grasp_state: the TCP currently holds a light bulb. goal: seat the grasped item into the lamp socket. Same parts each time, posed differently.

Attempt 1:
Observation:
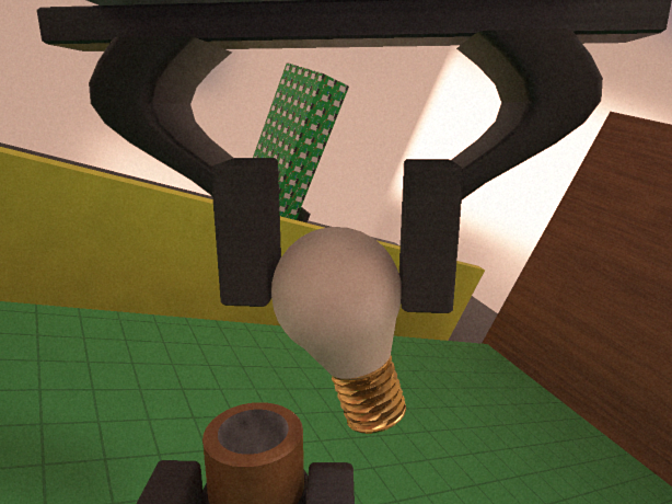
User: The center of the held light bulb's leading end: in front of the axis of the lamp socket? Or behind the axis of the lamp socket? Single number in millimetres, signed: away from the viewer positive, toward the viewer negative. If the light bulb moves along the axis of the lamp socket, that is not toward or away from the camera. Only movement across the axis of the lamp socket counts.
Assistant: +1.6
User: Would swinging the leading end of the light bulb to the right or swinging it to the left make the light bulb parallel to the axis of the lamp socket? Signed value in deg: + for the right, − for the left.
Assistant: -17
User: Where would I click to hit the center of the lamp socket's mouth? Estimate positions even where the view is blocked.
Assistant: (253, 430)

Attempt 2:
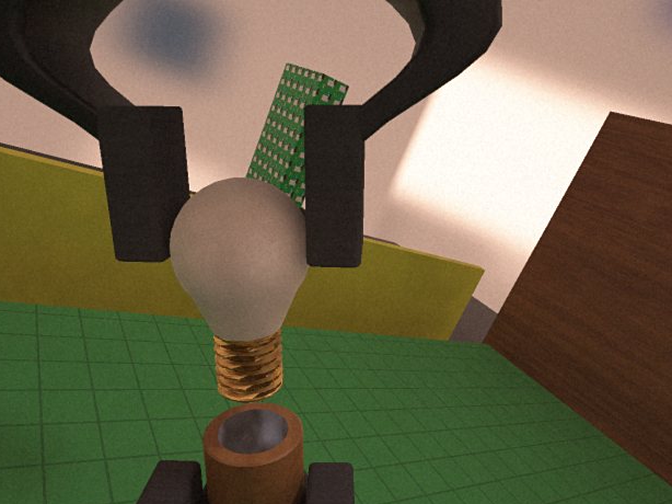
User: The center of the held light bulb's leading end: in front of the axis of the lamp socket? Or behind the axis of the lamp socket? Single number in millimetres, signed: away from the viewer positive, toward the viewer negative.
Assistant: 0.0
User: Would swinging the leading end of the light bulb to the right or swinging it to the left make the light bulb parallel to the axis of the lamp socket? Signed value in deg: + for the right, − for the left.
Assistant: 0
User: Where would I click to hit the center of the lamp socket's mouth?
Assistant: (253, 430)

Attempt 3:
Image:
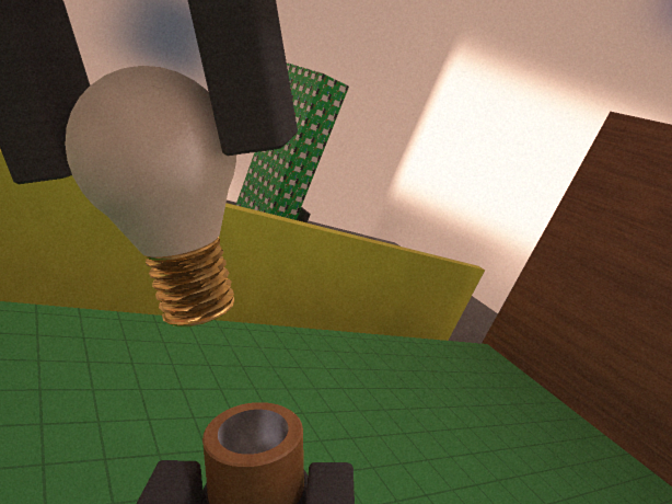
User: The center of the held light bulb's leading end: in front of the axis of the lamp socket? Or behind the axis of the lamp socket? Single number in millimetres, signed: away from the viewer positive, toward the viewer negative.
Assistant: -2.1
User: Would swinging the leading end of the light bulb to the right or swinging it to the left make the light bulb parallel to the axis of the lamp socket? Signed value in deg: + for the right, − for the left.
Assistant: -9
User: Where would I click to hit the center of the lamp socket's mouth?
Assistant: (253, 430)

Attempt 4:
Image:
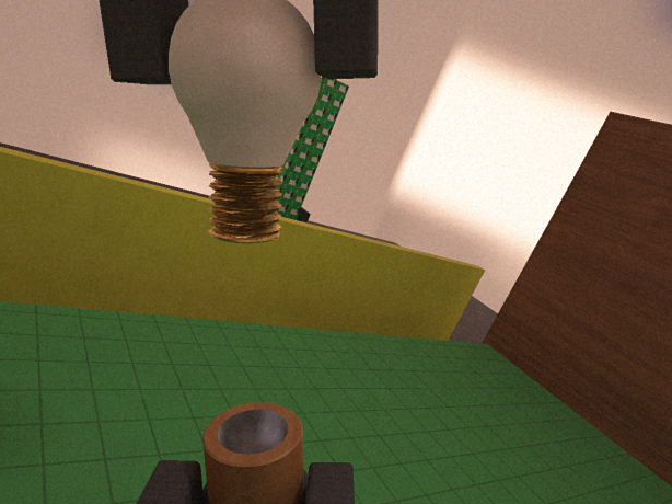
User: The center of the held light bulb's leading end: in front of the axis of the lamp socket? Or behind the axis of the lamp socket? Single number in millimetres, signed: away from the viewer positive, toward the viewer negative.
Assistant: +2.1
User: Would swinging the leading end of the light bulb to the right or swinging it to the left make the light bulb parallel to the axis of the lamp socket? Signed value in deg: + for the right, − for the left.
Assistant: +4
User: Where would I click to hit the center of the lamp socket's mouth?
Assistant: (253, 430)

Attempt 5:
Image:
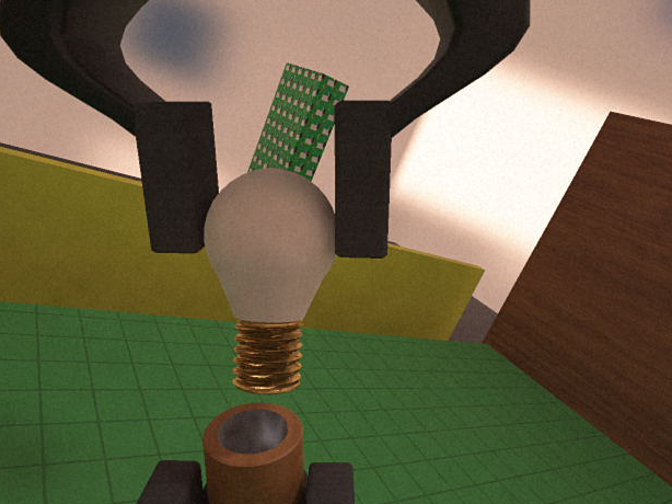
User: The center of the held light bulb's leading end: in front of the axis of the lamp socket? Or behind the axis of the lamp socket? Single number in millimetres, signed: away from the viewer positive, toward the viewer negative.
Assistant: -3.8
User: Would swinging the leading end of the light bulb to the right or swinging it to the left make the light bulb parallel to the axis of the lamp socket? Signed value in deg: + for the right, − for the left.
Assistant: +5
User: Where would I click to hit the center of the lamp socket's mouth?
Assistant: (253, 430)

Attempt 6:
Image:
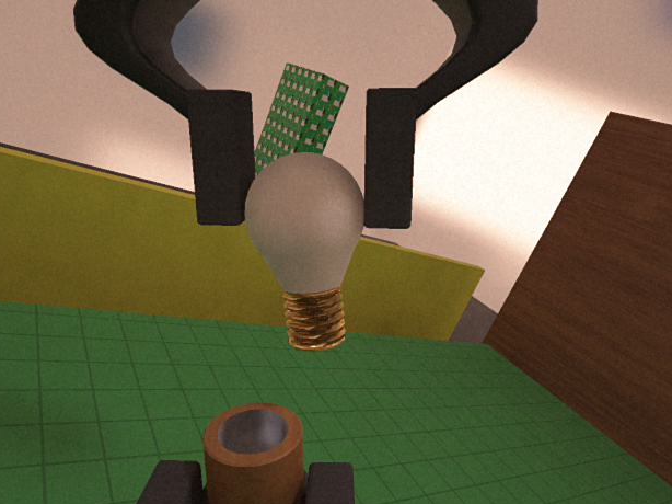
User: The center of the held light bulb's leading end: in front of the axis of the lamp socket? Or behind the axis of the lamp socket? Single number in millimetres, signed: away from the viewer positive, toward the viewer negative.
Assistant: +12.6
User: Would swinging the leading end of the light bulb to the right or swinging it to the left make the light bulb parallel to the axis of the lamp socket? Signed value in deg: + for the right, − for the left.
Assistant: -4
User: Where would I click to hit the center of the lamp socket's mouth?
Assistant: (253, 430)

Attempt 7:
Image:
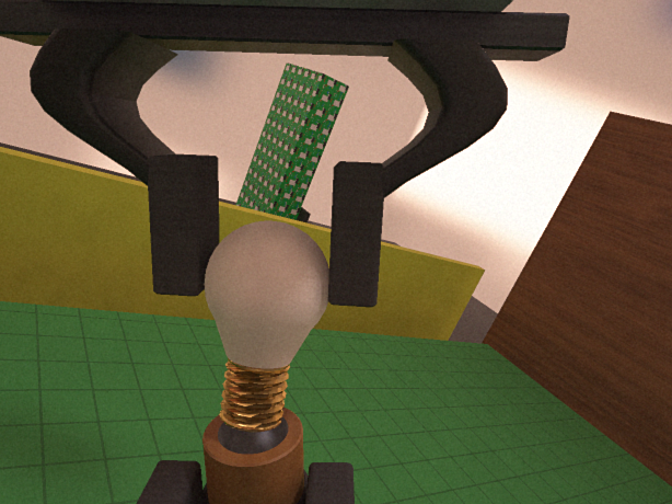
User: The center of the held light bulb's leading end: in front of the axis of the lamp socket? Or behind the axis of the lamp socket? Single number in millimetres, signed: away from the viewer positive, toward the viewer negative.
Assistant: +1.5
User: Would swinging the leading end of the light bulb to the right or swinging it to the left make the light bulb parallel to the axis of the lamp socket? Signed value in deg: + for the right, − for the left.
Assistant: +10
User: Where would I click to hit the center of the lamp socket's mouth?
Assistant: (253, 430)

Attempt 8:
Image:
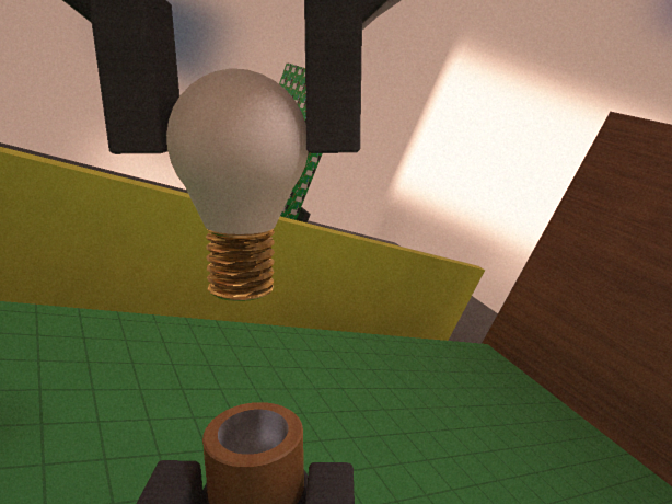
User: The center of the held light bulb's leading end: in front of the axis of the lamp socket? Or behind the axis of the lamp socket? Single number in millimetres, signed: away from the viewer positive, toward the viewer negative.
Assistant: +6.5
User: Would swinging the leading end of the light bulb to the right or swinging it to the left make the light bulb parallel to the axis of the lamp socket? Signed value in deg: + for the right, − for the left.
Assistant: +3
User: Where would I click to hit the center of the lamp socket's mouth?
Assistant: (253, 430)
